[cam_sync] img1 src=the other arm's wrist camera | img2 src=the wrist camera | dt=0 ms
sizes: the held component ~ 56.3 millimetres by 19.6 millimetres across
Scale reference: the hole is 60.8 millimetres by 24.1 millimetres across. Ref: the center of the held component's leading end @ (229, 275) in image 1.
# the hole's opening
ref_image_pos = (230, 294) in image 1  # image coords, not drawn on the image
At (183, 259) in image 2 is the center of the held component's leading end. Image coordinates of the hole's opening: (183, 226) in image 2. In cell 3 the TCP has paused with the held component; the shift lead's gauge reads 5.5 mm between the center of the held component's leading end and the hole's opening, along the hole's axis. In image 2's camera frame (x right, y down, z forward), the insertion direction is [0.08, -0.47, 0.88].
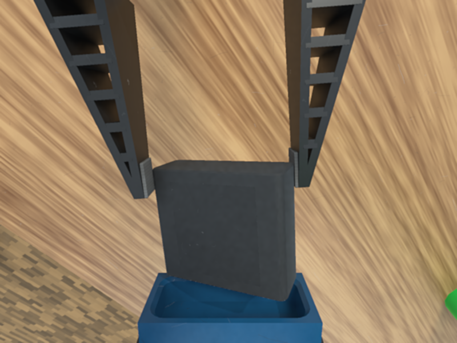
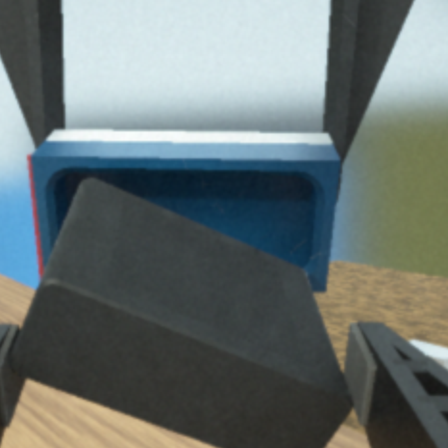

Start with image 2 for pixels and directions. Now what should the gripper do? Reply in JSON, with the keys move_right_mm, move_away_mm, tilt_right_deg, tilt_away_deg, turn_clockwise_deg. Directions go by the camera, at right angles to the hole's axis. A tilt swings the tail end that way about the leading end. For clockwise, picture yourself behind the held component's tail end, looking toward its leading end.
{"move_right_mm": -1.5, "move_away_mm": -5.8, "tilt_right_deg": -4, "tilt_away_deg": 1, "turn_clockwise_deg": -25}
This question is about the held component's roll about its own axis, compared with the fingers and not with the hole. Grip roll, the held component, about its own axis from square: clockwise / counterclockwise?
Clockwise
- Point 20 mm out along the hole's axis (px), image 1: (230, 252)
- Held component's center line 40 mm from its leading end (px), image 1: (221, 188)
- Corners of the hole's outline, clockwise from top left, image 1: (165, 277), (295, 277), (308, 314), (151, 314)
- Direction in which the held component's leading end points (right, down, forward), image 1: [0.07, 0.97, 0.23]
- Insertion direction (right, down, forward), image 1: [0.00, 0.97, 0.24]
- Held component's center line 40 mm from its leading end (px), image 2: (184, 354)
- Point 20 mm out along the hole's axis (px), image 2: (176, 262)
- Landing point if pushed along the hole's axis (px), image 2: (185, 250)
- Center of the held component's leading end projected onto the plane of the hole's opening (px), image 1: (229, 285)
